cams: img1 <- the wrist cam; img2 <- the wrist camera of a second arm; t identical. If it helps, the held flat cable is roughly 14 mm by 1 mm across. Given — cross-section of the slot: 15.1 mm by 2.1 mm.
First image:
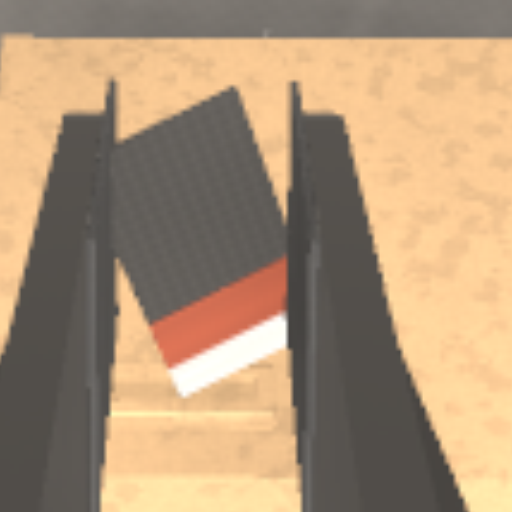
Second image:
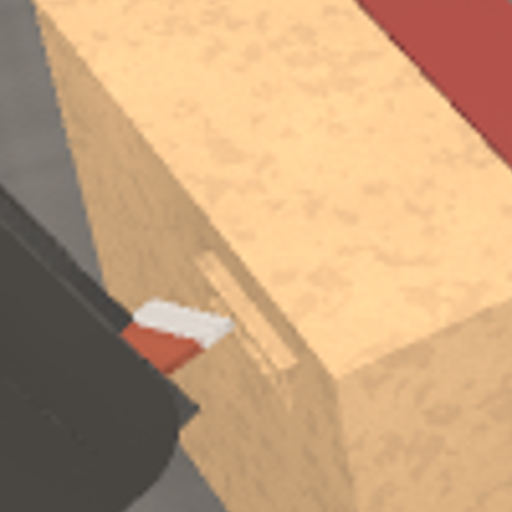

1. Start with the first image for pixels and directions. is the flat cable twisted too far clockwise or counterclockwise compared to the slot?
counterclockwise
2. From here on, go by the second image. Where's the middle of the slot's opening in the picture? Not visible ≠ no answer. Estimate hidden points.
[240, 335]
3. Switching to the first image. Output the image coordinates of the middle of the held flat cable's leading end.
[250, 358]
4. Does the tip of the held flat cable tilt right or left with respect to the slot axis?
right
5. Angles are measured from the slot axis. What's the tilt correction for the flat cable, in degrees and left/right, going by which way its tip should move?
16° left
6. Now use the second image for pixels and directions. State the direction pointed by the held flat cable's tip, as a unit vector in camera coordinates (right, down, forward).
[0.68, -0.57, 0.46]
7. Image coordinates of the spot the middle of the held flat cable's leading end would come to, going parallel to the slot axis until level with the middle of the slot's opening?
[210, 305]
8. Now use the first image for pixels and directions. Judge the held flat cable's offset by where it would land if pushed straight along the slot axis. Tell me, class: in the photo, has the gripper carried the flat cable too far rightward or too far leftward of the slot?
It has carried it too far rightward.
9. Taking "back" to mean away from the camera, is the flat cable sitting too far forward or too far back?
too far back
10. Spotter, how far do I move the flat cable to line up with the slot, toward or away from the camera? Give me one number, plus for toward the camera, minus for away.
+1.8 mm
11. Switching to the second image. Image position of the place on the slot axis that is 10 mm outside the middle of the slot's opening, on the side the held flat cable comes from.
[149, 376]
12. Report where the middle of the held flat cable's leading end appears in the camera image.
[193, 313]
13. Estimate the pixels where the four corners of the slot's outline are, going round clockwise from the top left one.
[205, 283], [274, 373], [277, 388], [208, 299]
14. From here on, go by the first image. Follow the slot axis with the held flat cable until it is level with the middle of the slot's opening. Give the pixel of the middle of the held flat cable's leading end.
[250, 373]
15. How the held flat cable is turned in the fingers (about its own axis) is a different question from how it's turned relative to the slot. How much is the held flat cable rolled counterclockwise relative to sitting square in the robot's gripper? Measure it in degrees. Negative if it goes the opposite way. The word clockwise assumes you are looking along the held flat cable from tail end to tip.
22
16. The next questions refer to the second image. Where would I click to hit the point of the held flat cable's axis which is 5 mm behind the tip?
[155, 340]
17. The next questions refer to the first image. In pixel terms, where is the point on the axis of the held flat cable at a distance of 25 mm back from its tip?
[172, 164]
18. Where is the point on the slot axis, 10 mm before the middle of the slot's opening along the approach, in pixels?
[167, 312]
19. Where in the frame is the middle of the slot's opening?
[168, 387]
